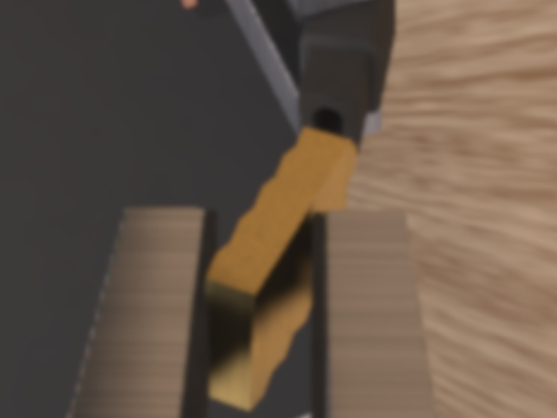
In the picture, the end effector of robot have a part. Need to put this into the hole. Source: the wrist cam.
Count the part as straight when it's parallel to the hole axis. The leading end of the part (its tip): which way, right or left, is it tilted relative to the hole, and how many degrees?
Right, 12°
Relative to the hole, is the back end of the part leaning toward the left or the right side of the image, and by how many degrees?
Toward the left side, 12 degrees
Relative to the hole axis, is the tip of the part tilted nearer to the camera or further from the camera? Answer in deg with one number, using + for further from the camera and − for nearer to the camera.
10
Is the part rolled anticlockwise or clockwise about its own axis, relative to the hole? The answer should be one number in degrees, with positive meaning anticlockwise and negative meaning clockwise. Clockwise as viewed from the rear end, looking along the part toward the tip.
-2
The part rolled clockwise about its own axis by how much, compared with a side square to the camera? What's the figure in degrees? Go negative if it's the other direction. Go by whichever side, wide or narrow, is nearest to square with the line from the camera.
-23
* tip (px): [345, 156]
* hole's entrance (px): [327, 126]
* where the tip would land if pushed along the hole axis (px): [351, 129]
